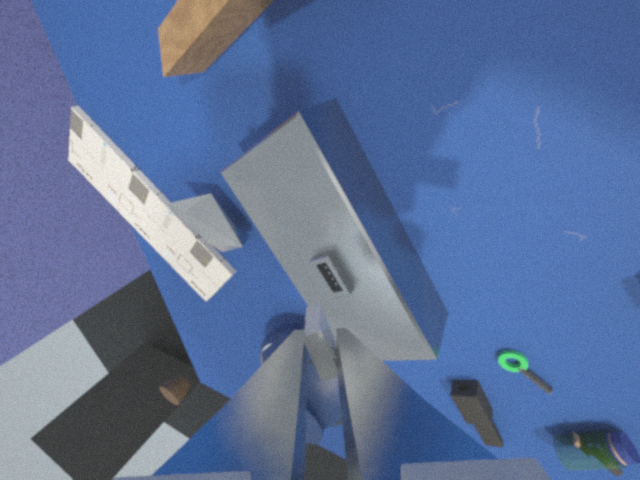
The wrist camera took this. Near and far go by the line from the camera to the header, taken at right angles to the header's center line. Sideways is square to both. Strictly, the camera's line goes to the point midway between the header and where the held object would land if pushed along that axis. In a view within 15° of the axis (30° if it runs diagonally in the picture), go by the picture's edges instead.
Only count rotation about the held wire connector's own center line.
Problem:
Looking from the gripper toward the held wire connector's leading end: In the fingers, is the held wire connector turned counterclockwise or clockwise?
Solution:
Counterclockwise
